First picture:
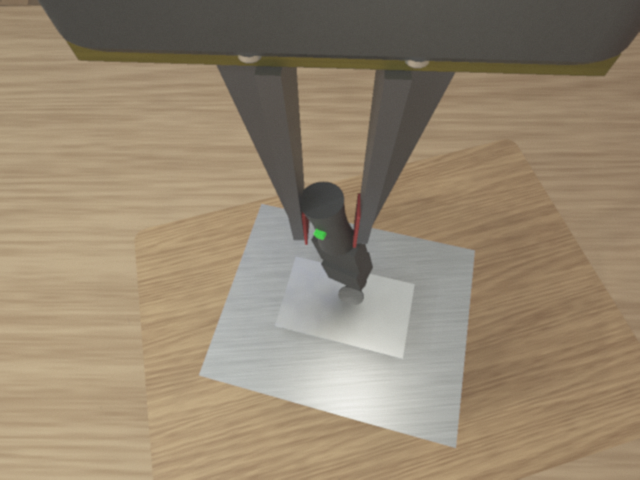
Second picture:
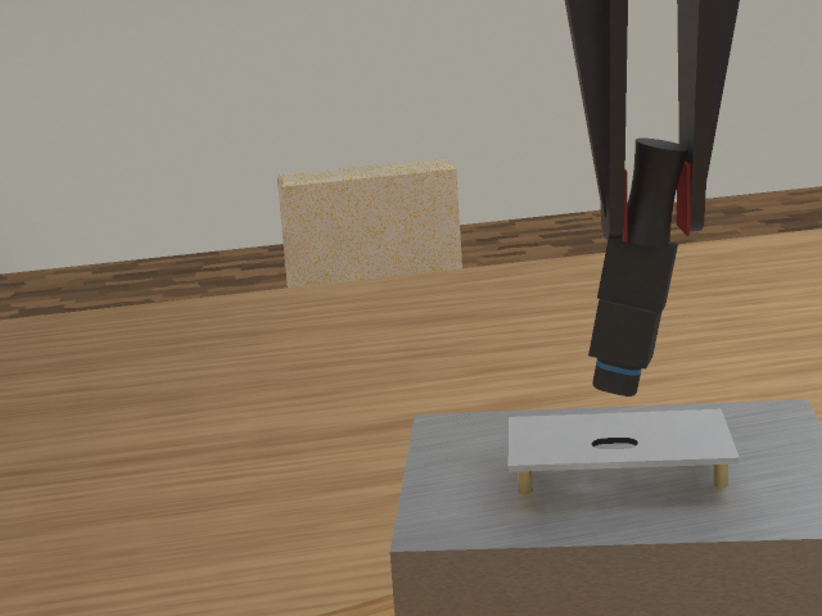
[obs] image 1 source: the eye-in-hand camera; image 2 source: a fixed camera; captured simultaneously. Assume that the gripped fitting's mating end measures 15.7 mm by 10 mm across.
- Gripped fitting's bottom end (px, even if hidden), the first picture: (353, 280)
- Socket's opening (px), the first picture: (351, 295)
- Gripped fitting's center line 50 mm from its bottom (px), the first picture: (338, 242)
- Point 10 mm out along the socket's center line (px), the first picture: (352, 290)
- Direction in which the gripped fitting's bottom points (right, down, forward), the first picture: [0.22, 0.44, 0.87]
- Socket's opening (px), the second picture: (614, 443)
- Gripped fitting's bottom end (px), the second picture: (614, 389)
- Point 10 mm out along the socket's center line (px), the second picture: (613, 416)
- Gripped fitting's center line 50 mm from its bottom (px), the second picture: (641, 251)
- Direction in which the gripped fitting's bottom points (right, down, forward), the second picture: [-0.14, 0.94, 0.30]
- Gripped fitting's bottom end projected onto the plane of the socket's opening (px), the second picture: (615, 446)
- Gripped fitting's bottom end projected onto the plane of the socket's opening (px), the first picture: (351, 290)

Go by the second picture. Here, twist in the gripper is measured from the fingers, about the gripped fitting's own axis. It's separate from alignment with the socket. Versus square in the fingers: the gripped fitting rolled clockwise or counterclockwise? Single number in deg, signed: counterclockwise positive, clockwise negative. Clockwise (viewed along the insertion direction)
-25

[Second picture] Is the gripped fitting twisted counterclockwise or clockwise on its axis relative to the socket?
Clockwise

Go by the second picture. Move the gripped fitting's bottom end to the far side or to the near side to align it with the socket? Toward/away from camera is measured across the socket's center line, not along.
Far side

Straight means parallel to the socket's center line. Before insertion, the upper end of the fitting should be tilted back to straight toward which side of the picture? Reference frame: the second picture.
Left

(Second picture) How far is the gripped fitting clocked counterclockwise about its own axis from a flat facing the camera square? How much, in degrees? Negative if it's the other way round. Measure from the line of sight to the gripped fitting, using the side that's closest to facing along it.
-6

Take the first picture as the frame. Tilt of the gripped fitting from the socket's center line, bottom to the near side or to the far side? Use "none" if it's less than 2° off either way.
none
